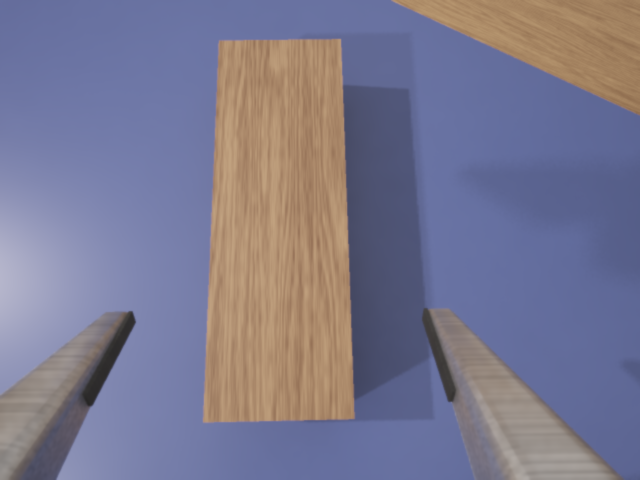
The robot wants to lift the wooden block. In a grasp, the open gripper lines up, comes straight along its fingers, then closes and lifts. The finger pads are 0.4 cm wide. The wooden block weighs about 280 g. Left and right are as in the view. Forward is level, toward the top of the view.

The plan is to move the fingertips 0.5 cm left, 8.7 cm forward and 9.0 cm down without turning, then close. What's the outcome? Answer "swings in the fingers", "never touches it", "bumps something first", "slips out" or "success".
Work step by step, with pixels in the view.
Open fingertips: (213, 156) and (360, 155)
Their height above the table: 2.3 cm
Way in: clear.
The fingers overlap it by 2.5 cm from their tips.
Width at the pads: 6.2 cm
Once gripped, the pads press on it head-on.
Weight: about 280 g
Center of mass: (282, 221)
The pads can hold that.
Answer: success
